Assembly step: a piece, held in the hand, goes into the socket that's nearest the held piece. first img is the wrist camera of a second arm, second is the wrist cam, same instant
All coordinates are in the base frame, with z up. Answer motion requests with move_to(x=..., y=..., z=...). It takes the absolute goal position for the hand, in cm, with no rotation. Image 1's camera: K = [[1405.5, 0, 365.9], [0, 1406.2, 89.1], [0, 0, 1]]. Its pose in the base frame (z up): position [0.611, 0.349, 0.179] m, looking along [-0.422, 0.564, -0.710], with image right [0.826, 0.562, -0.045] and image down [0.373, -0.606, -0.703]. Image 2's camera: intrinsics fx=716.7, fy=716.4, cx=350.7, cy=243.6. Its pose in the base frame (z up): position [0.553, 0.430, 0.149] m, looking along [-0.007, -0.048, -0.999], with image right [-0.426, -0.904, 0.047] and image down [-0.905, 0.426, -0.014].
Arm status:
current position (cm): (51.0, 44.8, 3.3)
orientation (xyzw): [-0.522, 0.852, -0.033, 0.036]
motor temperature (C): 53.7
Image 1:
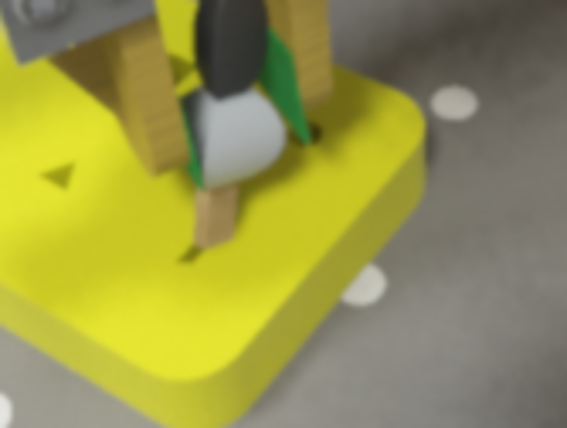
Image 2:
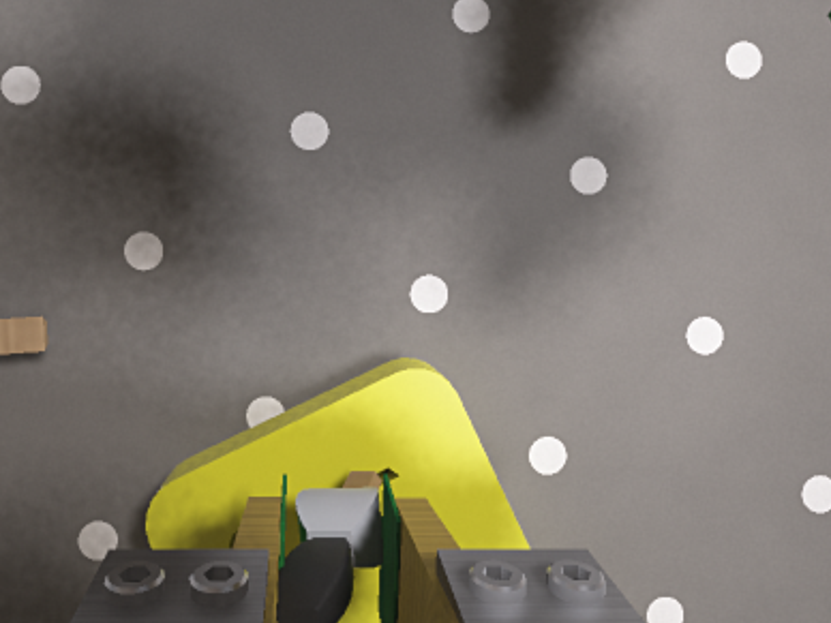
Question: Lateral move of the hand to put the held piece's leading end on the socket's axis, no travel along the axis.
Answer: move_to(x=50.8, y=44.6, z=3.3)
